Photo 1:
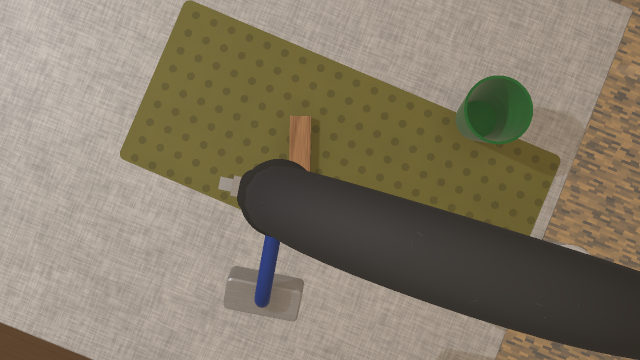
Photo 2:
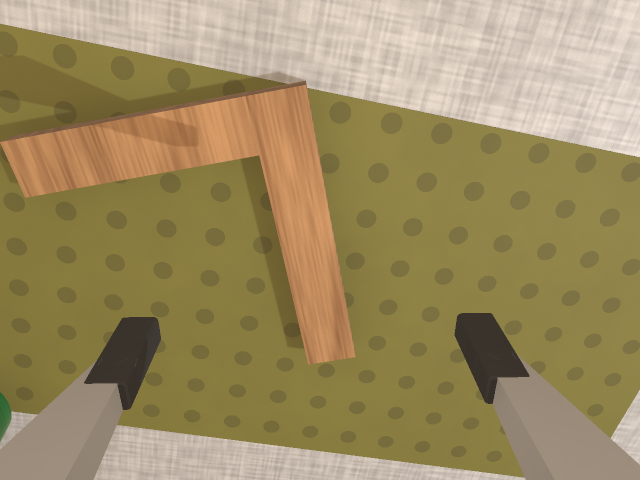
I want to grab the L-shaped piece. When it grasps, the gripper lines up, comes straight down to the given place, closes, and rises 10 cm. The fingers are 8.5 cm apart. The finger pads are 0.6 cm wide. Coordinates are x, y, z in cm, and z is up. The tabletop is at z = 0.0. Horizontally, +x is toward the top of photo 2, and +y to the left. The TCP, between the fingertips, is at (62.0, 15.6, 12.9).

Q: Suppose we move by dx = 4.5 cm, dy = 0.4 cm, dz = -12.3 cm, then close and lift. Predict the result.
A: A finger hits the L-shaped piece on the way in.
